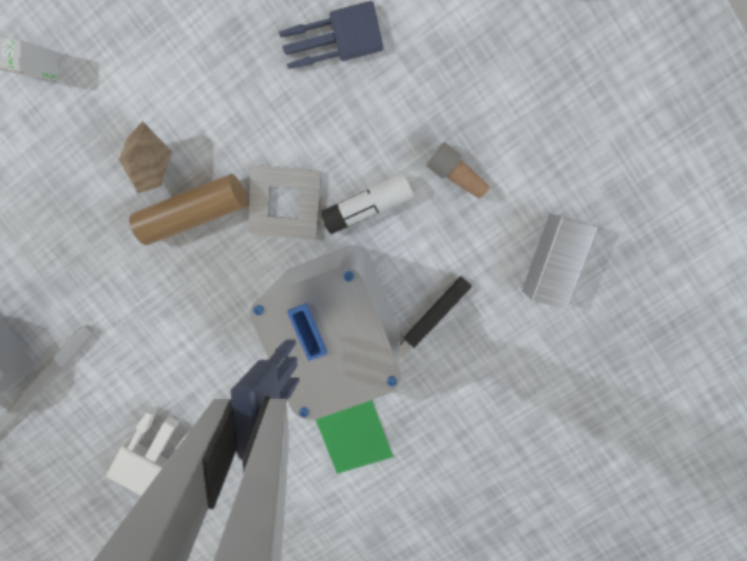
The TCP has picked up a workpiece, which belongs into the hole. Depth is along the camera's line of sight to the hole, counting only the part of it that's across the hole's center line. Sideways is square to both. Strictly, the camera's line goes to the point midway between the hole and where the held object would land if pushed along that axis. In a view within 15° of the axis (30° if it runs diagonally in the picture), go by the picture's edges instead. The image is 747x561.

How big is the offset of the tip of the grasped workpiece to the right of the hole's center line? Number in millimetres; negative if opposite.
-0.3
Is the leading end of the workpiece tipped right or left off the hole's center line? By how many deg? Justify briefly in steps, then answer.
Leading end at (292, 360)
50 mm back along its center line: (245, 423)
If it were straight, that would be at (258, 427)
The difference has a component of 13.7 px left
At about 3.23 px/mm, that's 13.7 / 3.23 = 4.2 mm
Its tail end leans asin(4.2 / 50) = 5° that way, so its leading end points right
Answer: 5° right
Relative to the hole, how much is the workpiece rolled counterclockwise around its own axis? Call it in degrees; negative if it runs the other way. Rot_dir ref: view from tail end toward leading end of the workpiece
-18
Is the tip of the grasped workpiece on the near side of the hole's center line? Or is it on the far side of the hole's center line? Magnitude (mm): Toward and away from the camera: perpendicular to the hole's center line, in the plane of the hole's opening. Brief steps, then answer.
Leading end at (292, 360), hole at (306, 333)
Gap along the axis ≈ 17.5 mm
Pushed straight in, it lands at (300, 344)
Its miss has a component of 12.5 px to the far side
Scale that way ≈ 2.1 px/mm
Offset = 12.5 / 2.1 = 6.0 mm
Answer: 6.0 mm to the far side
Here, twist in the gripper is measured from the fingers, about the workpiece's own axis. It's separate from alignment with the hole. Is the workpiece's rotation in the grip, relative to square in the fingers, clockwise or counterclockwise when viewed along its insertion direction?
Counterclockwise
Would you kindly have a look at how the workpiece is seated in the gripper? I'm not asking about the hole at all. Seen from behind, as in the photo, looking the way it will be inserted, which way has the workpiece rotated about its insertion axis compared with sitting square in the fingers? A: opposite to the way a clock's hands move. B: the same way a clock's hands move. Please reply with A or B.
A
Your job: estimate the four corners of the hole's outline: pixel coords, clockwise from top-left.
(291, 314), (303, 309), (321, 353), (310, 357)
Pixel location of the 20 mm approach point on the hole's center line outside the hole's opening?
(297, 351)
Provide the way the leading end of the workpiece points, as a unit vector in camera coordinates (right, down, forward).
[0.12, -0.14, 0.98]
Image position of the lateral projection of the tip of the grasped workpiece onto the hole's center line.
(299, 349)
